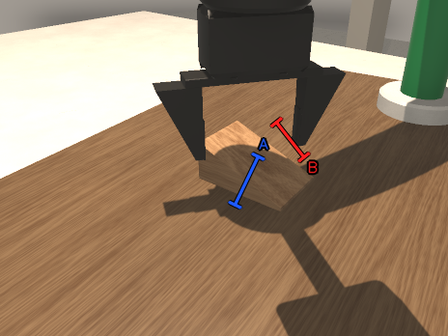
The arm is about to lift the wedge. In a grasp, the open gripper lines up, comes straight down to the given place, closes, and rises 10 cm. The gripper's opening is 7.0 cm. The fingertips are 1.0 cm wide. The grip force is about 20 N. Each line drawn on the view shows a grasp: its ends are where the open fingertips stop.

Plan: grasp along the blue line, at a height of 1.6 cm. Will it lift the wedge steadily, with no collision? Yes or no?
No
